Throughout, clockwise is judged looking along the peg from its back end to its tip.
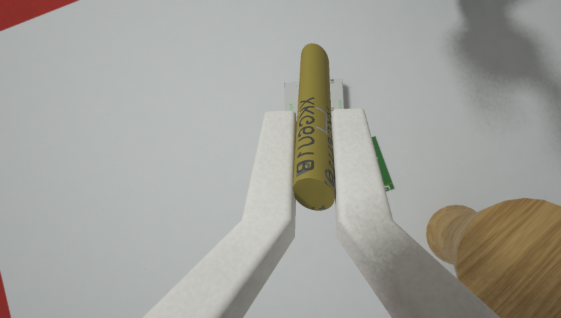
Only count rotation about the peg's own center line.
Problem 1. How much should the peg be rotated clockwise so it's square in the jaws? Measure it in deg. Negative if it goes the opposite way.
17
